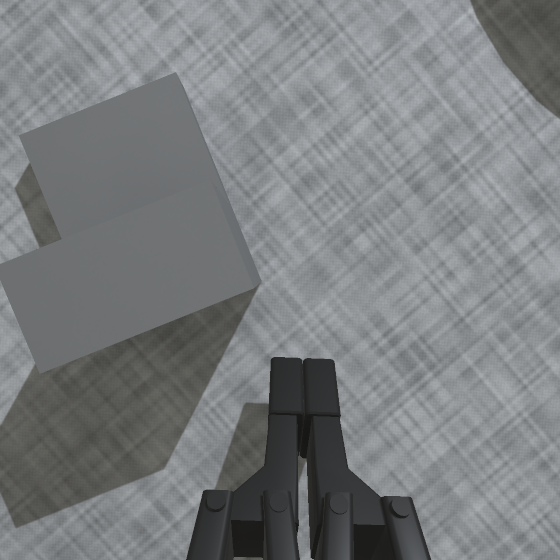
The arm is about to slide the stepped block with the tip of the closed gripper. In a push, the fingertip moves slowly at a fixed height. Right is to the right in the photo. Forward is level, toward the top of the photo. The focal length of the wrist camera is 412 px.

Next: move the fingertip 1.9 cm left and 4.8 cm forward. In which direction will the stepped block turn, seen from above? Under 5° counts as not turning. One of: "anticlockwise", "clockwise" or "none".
anticlockwise
